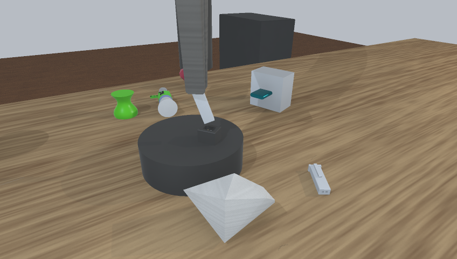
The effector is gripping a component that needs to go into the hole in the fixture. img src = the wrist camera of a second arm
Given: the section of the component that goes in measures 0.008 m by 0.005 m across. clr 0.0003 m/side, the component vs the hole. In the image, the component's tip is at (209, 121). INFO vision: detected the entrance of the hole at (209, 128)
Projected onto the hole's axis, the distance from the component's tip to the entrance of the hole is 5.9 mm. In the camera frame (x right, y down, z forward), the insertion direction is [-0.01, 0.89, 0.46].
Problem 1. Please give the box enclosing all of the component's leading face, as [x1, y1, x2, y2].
[203, 117, 214, 124]

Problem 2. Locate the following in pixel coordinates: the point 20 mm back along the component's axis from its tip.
(199, 96)

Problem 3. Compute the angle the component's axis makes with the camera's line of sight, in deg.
64°

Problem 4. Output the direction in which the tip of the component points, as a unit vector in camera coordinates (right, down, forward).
[0.30, 0.82, 0.49]

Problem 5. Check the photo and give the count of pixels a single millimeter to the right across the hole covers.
1.4

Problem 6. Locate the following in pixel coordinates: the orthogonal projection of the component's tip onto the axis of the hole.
(209, 120)

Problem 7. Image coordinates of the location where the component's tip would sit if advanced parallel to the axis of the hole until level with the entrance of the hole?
(209, 128)

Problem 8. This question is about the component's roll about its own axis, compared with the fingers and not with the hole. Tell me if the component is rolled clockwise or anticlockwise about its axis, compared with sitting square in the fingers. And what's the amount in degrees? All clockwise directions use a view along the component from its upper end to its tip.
Can't tell exactly from this view: probably between 22° clockwise and 21° anticlockwise. A closer look or another angle would help.

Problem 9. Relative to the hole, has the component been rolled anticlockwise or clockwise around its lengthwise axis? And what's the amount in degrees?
Can't tell exactly from this view: somewhere between 9° anticlockwise and 52° anticlockwise. A closer look or another angle would help.
